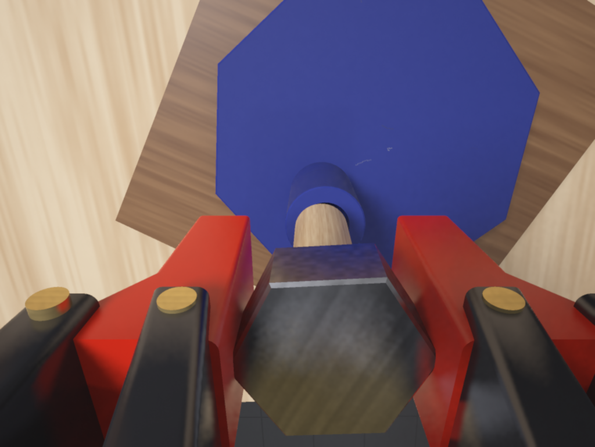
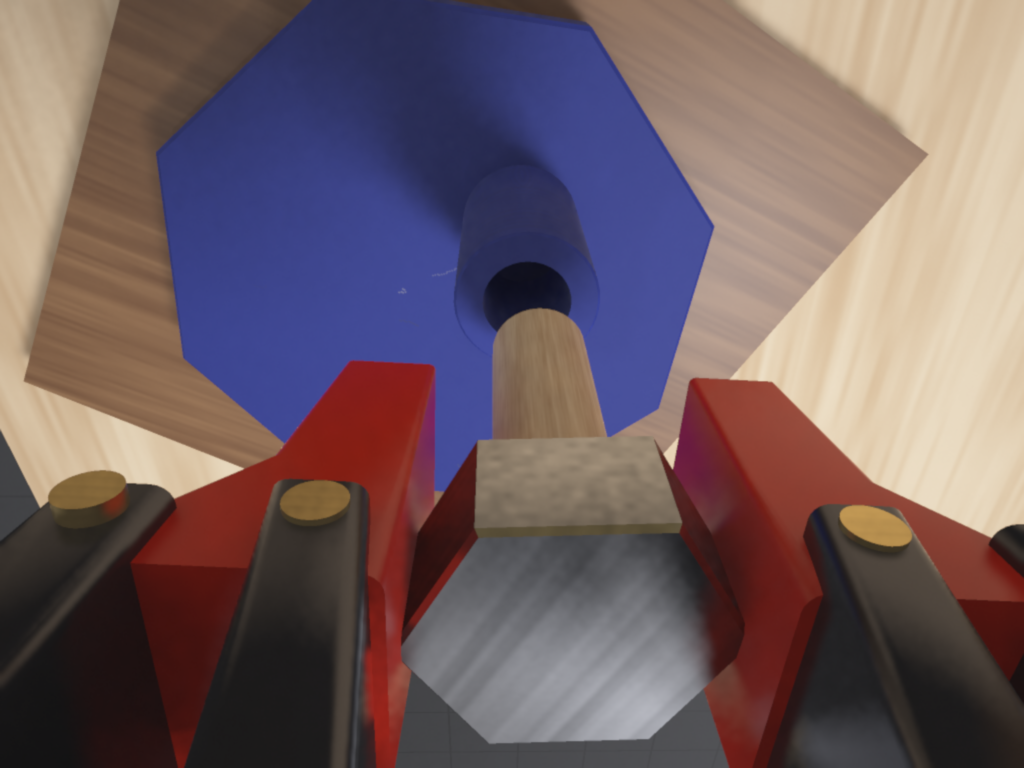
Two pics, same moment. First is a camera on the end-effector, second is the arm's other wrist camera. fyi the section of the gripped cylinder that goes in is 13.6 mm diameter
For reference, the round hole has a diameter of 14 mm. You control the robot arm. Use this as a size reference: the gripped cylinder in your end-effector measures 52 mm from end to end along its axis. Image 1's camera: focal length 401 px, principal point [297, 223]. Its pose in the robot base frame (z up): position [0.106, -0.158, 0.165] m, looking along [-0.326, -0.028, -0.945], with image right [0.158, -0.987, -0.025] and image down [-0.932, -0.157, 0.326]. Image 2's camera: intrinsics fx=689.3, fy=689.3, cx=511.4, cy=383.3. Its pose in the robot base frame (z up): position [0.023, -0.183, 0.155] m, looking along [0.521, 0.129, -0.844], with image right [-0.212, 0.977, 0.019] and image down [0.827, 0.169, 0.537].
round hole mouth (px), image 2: [527, 303]
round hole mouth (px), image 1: [325, 225]

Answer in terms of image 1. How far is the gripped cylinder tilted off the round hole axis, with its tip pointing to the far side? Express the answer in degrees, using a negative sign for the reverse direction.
-2

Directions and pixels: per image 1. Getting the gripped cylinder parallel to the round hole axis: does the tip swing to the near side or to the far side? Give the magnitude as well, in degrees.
far side, 2°
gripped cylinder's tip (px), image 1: [321, 228]
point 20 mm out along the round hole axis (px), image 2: [532, 369]
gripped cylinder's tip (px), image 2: [538, 350]
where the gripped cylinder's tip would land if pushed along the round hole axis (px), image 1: [320, 216]
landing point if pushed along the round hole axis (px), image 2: [535, 319]

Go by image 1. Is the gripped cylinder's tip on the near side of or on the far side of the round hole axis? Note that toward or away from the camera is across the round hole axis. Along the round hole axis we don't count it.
near side

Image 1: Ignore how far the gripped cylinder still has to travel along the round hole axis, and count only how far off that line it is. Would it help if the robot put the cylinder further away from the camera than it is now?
Yes
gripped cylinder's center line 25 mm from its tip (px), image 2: [550, 452]
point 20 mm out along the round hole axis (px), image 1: [328, 253]

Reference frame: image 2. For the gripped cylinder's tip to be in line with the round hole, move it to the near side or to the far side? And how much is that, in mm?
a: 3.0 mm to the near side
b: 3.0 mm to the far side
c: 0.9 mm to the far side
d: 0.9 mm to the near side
a
